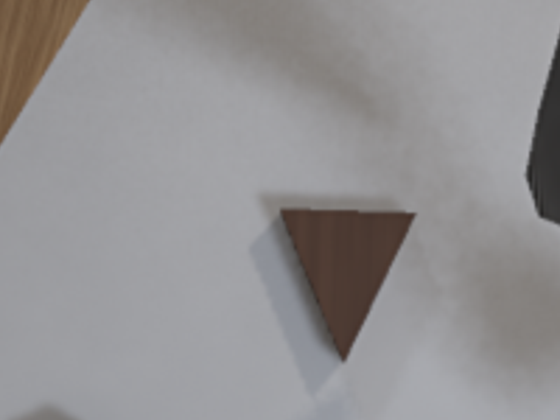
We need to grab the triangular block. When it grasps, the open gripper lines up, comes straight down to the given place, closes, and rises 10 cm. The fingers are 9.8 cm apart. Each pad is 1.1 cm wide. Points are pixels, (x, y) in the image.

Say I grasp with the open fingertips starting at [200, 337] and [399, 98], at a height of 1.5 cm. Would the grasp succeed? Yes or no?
No
